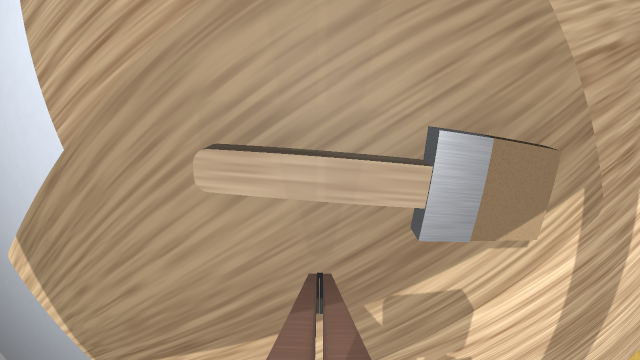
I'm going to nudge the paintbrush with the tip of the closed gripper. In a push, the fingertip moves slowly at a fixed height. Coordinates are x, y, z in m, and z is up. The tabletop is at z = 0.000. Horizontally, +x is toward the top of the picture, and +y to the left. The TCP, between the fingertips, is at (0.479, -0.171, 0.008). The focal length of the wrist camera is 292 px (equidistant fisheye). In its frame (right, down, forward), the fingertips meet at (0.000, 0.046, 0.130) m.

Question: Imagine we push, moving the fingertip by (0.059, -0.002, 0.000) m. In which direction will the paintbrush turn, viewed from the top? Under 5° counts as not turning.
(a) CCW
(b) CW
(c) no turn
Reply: b

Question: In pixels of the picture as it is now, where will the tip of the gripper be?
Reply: (326, 152)

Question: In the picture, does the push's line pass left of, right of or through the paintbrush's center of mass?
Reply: Left of it
